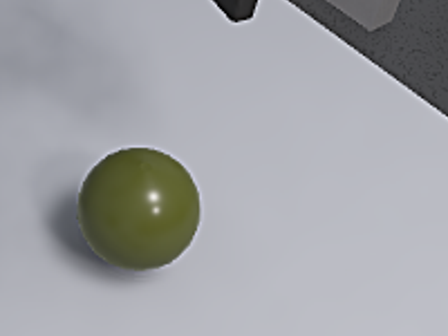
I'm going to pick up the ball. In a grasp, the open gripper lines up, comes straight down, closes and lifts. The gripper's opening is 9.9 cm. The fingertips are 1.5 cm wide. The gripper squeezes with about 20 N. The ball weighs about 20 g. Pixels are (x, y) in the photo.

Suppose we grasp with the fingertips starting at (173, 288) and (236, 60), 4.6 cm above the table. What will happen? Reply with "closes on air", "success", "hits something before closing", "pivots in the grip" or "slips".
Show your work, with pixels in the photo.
Way in: clear.
Between the pads: nothing. They close 0.9 cm short of it.
Answer: closes on air
